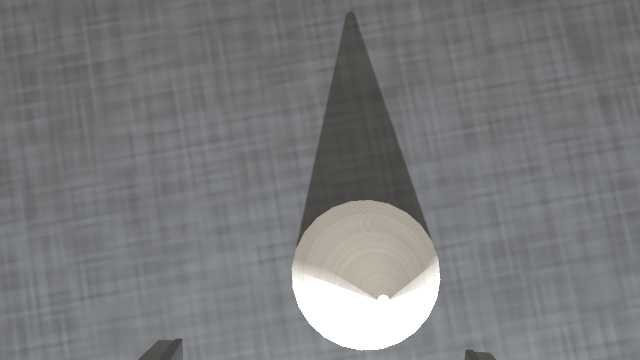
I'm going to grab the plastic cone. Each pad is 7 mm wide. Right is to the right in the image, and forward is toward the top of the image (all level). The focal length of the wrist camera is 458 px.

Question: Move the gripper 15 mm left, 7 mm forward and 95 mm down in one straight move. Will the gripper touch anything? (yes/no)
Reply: yes

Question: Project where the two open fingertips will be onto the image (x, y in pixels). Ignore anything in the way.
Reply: (213, 277) and (371, 283)
